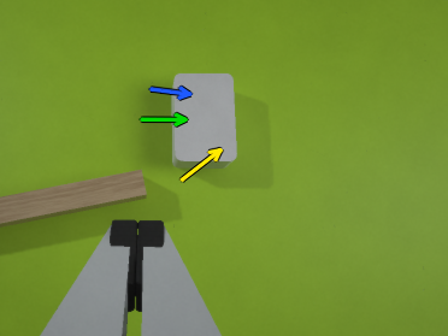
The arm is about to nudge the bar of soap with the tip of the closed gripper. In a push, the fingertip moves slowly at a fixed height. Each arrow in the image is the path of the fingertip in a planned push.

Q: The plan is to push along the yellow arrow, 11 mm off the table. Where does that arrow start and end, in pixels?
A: From (182, 179) to (220, 150)

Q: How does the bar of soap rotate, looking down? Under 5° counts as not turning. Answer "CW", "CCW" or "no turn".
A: CCW
